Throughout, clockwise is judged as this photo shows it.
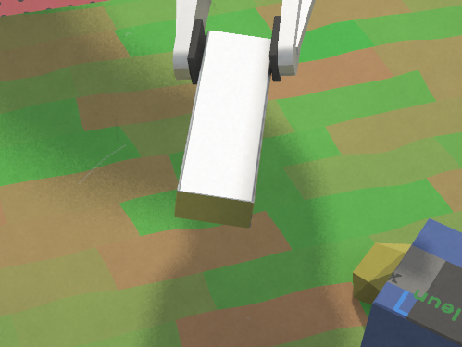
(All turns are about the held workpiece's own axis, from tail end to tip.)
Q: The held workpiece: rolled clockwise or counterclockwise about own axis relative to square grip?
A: Clockwise
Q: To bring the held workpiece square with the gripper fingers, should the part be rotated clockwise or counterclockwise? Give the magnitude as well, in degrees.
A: Counterclockwise, 14°
